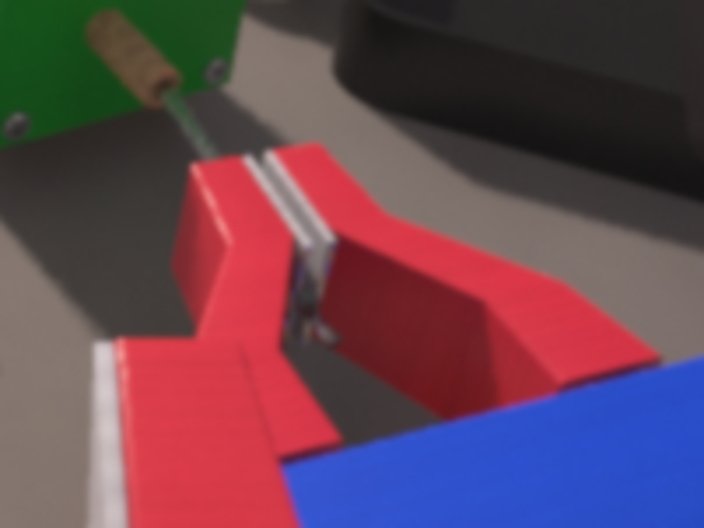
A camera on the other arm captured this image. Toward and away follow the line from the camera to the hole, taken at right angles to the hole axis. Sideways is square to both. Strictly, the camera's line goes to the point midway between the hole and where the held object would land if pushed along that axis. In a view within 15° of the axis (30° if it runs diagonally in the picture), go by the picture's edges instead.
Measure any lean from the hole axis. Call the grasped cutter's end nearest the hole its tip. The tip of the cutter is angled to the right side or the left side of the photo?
It is angled to the right side.
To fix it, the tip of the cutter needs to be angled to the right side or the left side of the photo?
It needs to be angled to the left side.
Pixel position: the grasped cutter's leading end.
(168, 94)
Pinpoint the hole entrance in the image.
(162, 90)
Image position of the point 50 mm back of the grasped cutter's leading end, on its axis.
(317, 317)
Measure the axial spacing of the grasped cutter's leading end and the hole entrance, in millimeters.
1.3 mm
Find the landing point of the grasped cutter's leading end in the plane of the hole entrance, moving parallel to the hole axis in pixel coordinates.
(163, 89)
